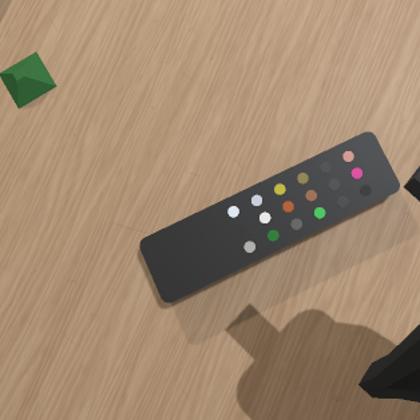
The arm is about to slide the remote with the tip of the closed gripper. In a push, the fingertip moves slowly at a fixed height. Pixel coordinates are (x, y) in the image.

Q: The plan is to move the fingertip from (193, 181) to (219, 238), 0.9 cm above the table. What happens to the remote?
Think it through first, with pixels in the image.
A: In the image, it goes mostly down.
The center of mass is at (271, 215).
The push's line passes left of the center of mass.
Pushing down, left of the center of mass, turns it counterclockwise.
Answer: It slides, and turns counterclockwise by about 15° (seen from above).
